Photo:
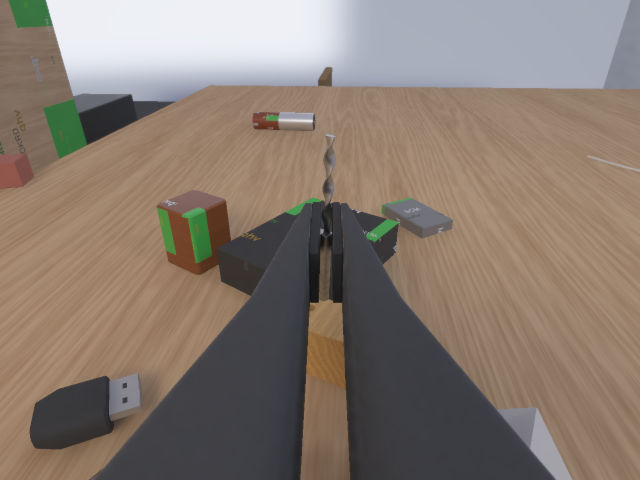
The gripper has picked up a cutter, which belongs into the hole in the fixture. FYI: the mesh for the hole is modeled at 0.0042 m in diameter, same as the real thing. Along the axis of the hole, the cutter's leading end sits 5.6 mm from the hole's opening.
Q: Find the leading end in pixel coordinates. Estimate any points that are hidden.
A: (323, 298)
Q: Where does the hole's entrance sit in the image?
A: (309, 307)
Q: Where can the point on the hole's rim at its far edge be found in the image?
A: (309, 303)
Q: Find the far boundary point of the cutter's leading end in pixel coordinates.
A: (323, 295)
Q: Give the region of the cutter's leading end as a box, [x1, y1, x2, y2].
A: [318, 295, 328, 302]
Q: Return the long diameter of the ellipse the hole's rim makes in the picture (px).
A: 12
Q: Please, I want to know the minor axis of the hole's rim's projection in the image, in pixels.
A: 7
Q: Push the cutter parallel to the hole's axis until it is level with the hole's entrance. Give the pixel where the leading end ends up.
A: (323, 311)
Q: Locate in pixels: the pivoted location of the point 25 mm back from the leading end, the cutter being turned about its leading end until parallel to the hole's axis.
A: (323, 234)
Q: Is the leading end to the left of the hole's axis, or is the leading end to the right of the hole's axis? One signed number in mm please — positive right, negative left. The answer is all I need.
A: 5.0
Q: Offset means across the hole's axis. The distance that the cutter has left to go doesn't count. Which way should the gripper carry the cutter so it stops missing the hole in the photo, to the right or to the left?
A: It should carry it to the left.
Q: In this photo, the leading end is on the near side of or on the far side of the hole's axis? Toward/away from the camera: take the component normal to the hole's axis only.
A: near side
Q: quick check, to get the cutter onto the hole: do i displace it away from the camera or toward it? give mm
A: away from the camera, 2.7 mm
